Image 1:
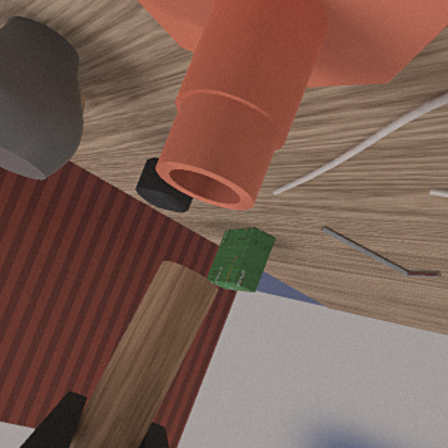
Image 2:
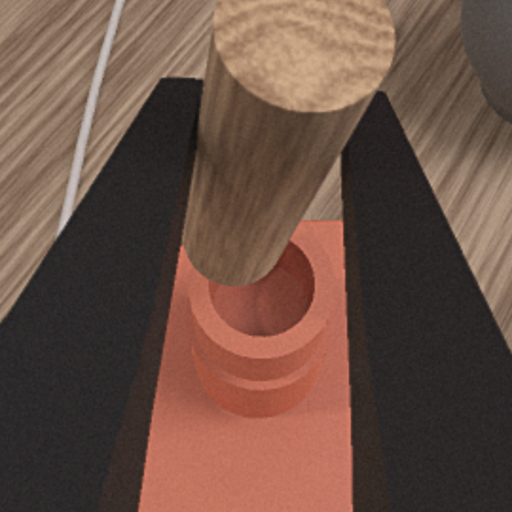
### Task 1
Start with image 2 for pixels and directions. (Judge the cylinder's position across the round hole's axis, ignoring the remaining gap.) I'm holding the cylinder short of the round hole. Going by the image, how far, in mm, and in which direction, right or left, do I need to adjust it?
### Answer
6 mm, right

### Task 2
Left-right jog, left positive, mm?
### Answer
-6 mm

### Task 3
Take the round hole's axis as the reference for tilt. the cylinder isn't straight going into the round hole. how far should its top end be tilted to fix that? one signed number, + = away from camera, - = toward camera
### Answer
+5.5°

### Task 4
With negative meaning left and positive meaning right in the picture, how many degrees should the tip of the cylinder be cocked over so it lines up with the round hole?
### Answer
6.3°

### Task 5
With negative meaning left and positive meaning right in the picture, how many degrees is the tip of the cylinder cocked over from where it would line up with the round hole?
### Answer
-6.3°

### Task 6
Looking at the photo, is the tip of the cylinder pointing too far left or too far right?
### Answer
It's pointing too far left.
